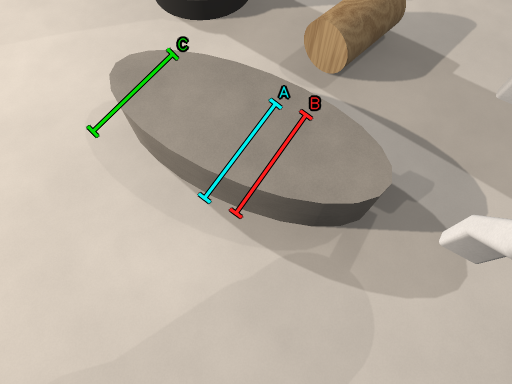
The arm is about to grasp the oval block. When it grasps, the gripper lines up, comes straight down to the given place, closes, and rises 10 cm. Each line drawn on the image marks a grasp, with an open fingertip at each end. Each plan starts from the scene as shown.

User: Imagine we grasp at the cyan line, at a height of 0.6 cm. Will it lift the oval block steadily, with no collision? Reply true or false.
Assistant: true

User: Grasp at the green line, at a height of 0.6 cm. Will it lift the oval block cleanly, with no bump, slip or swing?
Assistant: No.
